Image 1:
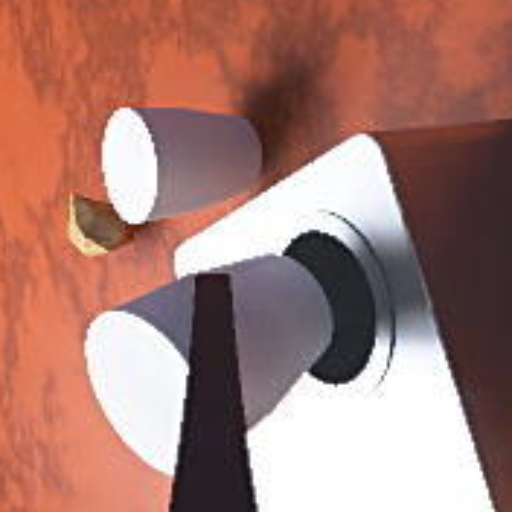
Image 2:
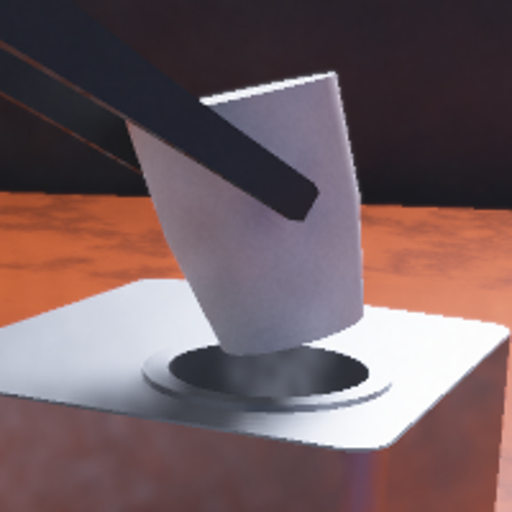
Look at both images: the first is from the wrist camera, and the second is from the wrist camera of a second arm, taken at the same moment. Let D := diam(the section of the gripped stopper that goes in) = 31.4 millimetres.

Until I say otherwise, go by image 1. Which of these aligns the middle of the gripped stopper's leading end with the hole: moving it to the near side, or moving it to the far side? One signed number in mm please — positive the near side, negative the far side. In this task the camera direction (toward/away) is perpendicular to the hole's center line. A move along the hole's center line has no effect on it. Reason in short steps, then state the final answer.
Image 1: leading end at [285, 306], hole at [321, 308]
Image 2: leading end at [294, 330], hole at [270, 367]
Let g be the gap along the axis, d the offset away from image 1's camera, and s the offset downward in image 1
s ≈ -1.9 mm
In image 1 it looks 6.9 mm out along the axis: 0.79 g + 0.62 d = 6.9
In image 2 it looks 6.3 mm out along the axis: 0.96 g + 0.24 d + 0.13 s = 6.3
Solving: g = 5.9 mm, d = 3.6 mm
Answer: 3.6
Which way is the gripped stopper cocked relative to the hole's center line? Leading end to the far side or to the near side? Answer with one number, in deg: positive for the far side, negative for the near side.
7
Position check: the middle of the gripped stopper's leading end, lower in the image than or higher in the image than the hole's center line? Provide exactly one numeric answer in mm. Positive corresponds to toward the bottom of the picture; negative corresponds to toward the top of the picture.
-1.9
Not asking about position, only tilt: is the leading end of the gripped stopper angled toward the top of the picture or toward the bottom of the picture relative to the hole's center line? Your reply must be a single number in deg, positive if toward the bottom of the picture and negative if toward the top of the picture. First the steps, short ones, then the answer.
Leading end at [285, 306]
30 mm back along its center line: [182, 372]
If it were straight, that would be at [158, 333]
The difference has a component of 43.1 px toward the bottom of the picture
At about 5.38 px/mm, that's 43.1 / 5.38 = 8.0 mm
Its back end leans asin(8.0 / 30) = 15° that way, so its leading end points toward the top of the picture
Answer: -15
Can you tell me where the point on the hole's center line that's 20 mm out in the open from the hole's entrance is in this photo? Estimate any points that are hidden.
[240, 325]
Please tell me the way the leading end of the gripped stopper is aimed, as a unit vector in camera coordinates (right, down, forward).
[0.71, -0.38, 0.59]
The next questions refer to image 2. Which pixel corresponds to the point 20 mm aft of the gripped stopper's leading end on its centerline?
[263, 213]
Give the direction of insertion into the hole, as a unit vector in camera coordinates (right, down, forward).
[-0.09, 0.97, 0.23]
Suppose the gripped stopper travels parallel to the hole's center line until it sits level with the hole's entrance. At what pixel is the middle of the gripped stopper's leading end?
[292, 364]
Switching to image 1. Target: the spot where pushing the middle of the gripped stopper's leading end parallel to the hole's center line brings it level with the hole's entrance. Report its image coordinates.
[307, 302]
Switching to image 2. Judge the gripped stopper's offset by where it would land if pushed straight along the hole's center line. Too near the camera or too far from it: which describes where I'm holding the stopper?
Too far from it.
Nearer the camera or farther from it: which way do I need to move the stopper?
Nearer the camera.
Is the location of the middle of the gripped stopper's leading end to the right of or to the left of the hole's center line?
right
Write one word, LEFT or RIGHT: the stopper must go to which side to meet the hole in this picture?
LEFT
